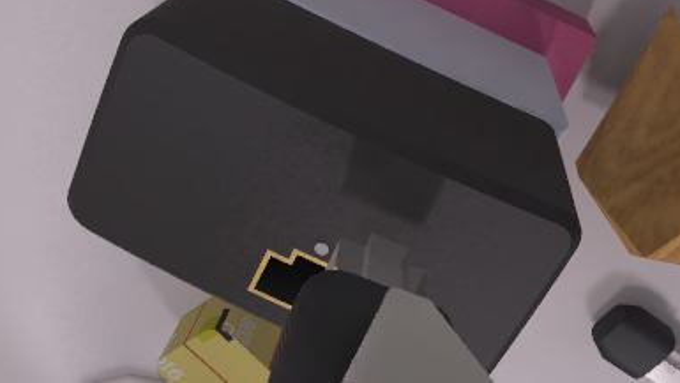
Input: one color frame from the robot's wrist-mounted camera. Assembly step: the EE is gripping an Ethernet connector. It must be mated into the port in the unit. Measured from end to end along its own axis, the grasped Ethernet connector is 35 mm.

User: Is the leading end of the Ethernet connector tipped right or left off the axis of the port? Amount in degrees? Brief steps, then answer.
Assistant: Leading end at (373, 274)
10 mm back along its center line: (369, 311)
If it were straight, that would be at (364, 320)
The difference has a component of 3.0 px right
At about 8.68 px/mm, that's 3.0 / 8.68 = 0.3 mm
Its tail end leans asin(0.3 / 10) = 2° that way, so its leading end points left
Answer: Left, 2 deg

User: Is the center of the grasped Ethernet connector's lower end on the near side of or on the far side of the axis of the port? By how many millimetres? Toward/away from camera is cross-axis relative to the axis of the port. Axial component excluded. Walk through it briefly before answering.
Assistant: Leading end at (373, 274), port at (299, 289)
Gap along the axis ≈ 10.2 mm
Pushed straight in, it lands at (380, 234)
Its miss has a component of 73.7 px to the near side
Scale that way ≈ 5.68 px/mm
Offset = 73.7 / 5.68 = 13.0 mm
Answer: Near side, 13.0 mm

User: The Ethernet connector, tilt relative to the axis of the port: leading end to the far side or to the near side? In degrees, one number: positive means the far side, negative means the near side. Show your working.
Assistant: Leading end at (373, 274)
10 mm back along its center line: (369, 311)
If it were straight, that would be at (364, 320)
The difference has a component of 9.9 px to the near side
At about 6.65 px/mm, that's 9.9 / 6.65 = 1.5 mm
Its tail end leans asin(1.5 / 10) = 9° that way, so its leading end points to the far side
Answer: 9

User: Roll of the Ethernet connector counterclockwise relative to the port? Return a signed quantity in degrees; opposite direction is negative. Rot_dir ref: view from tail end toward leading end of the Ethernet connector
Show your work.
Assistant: Across its leading end, its midline runs from (330, 257) to (415, 290)
Matched to the port, that would run from (331, 256) to (414, 291)
So it's rolled about 2° counterclockwise
Answer: 2
